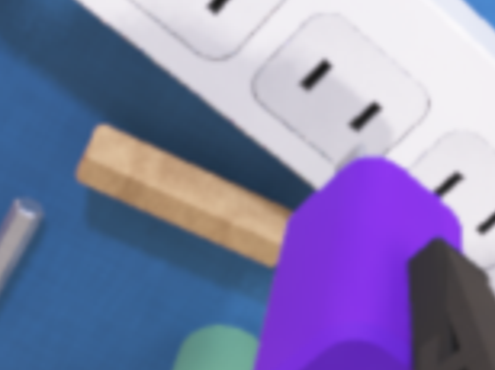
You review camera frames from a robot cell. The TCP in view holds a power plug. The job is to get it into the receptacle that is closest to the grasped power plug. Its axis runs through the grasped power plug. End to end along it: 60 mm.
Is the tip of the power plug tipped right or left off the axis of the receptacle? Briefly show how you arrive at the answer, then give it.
Tip at [378, 177]
50 mm back along its center line: [361, 366]
If it were straight, that would be at [382, 367]
The difference has a component of 21.8 px left
At about 7.6 px/mm, that's 21.8 / 7.6 = 2.9 mm
Its back end leans asin(2.9 / 50) = 3° that way, so its tip points right
So: Right

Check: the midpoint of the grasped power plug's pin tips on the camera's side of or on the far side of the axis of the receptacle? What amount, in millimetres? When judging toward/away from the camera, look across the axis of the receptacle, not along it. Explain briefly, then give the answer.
Tip at [378, 177], receptacle at [341, 96]
Gap along the axis ≈ 23.4 mm
Pushed straight in, it lands at [376, 117]
Its miss has a component of 20.4 px away from the camera
Scale that way ≈ 4.7 px/mm
Offset = 20.4 / 4.7 = 4.3 mm
So: Far side, 4.3 mm

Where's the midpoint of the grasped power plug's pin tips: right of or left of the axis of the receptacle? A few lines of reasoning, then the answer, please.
Tip at [378, 177], receptacle at [341, 96]
Gap along the axis ≈ 23.4 mm
Pushed straight in, it lands at [376, 117]
Its miss has a component of 35.6 px right
Scale that way ≈ 5.21 px/mm
Offset = 35.6 / 5.21 = 6.8 mm
So: Right

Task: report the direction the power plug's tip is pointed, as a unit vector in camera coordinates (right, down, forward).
[0.06, -0.51, 0.86]

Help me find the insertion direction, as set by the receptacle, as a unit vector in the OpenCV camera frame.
[0.00, -0.52, 0.86]

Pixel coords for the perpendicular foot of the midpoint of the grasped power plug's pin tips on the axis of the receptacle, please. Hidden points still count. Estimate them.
[338, 155]

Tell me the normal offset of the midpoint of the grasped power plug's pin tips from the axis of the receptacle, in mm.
8.1 mm
